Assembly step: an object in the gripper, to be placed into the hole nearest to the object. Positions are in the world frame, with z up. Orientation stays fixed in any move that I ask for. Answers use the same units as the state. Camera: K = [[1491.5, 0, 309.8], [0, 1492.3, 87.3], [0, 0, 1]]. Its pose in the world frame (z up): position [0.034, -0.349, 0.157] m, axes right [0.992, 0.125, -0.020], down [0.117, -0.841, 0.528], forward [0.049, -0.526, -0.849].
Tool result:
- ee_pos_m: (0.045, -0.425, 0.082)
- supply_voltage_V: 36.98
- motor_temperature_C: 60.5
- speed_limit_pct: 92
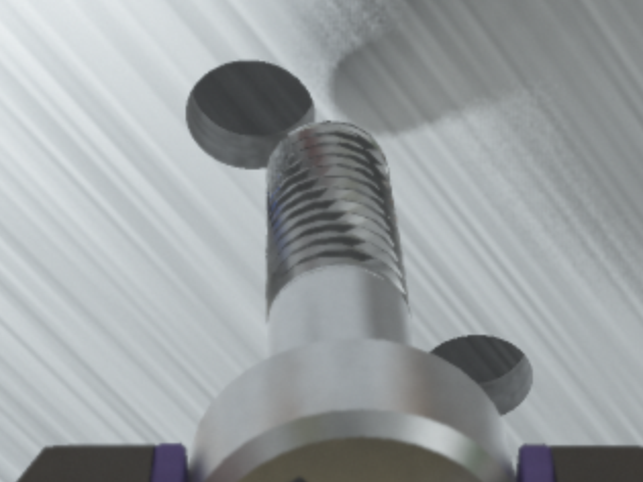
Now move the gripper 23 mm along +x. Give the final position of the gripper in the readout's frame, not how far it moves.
(0.068, -0.425, 0.082)

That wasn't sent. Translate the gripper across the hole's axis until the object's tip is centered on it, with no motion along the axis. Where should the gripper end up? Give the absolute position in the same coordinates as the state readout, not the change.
(0.037, -0.427, 0.082)
